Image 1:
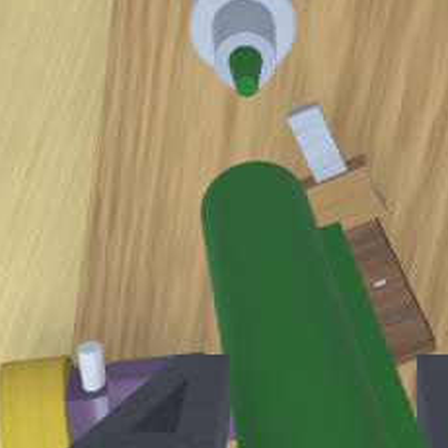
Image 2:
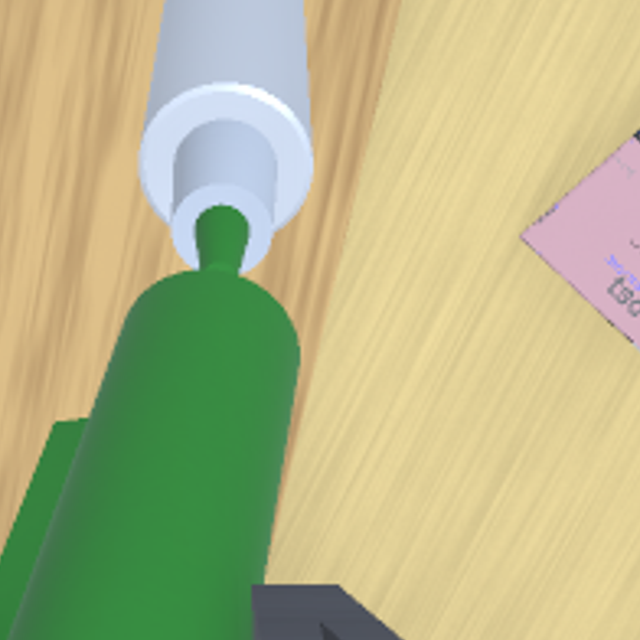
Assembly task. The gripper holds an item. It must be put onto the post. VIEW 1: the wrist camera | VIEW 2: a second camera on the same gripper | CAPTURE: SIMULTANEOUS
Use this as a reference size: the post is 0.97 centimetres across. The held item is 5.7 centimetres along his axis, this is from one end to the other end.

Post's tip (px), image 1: [246, 87]
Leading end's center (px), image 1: [254, 209]
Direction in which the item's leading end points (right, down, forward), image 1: [-0.16, -0.36, 0.92]
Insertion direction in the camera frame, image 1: [-0.08, -0.35, 0.93]
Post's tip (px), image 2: [219, 278]
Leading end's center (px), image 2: [209, 351]
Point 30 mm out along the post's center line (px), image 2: [210, 456]
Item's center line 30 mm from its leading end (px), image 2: [149, 579]
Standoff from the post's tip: 0.025 m
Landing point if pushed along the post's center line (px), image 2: [217, 214]
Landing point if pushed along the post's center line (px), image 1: [249, 126]
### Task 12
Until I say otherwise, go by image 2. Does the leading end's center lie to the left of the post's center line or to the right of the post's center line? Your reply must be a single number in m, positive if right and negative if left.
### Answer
0.000
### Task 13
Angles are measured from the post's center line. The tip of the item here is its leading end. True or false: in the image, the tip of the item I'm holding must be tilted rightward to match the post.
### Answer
False
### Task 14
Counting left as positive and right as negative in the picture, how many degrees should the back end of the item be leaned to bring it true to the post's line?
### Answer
-5°
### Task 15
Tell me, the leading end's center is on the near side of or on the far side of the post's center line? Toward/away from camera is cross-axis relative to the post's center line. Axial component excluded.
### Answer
Near side
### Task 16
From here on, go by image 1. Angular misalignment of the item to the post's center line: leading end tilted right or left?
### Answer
Left
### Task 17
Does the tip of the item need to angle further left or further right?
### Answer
Further right
